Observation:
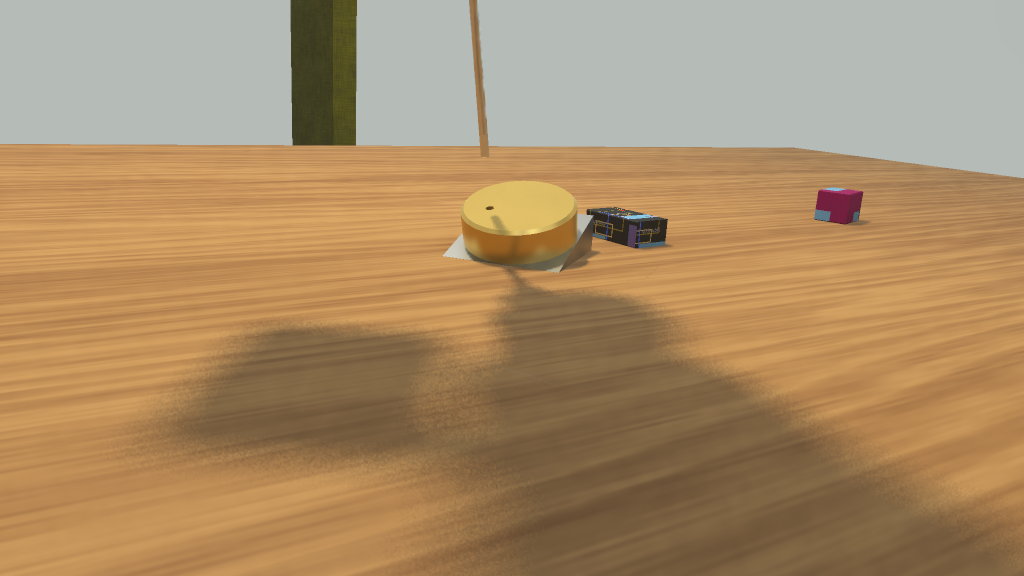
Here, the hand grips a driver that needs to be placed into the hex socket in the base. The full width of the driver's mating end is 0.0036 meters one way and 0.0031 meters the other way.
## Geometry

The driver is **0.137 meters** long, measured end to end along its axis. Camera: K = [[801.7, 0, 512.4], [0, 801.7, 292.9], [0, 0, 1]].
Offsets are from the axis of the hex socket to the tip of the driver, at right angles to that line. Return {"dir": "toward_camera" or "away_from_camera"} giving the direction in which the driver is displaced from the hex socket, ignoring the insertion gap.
{"dir": "away_from_camera"}

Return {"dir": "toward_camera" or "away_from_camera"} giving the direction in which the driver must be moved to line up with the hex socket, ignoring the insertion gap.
{"dir": "toward_camera"}

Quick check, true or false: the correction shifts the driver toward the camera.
True
